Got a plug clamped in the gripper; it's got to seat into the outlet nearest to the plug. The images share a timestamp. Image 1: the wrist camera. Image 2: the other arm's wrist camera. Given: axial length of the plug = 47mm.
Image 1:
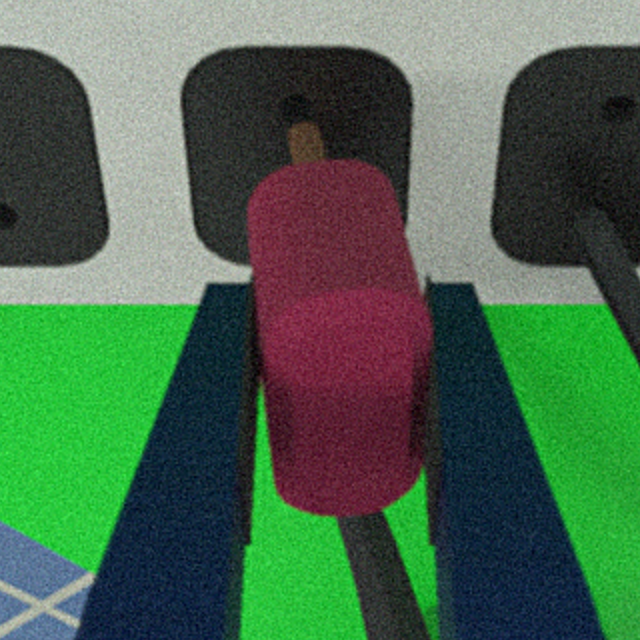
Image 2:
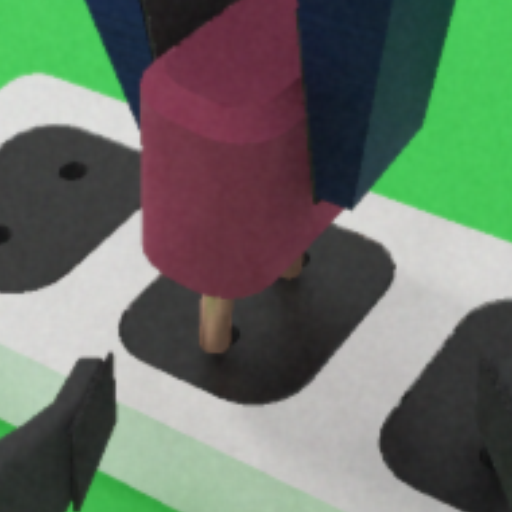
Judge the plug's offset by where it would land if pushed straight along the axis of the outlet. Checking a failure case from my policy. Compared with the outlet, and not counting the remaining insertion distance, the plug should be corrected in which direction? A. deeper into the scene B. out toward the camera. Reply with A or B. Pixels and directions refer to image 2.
A
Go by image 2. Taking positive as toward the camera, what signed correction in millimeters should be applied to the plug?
-3.2 mm
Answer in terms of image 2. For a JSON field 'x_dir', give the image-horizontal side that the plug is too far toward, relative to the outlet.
left
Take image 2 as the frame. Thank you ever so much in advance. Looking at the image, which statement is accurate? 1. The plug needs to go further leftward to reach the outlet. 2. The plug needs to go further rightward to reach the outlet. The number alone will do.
2
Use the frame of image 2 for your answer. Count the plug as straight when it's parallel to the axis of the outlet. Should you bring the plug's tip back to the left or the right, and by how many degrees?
The right, 8°
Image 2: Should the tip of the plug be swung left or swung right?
It should be swung right.
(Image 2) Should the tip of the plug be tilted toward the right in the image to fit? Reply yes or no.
yes
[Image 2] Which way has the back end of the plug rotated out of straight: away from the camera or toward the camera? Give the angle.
Toward the camera, 3°
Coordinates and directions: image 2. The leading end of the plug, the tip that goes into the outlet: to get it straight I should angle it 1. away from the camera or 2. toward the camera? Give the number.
2
